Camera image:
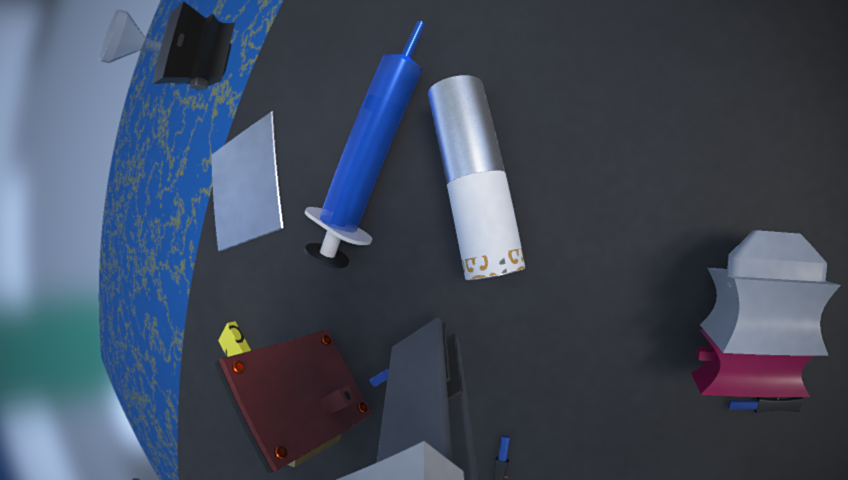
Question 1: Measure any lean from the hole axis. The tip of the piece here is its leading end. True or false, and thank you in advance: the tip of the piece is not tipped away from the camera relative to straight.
True
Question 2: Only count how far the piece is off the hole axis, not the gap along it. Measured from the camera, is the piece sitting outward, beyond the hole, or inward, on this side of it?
Inward
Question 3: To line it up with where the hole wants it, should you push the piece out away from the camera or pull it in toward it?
Push out
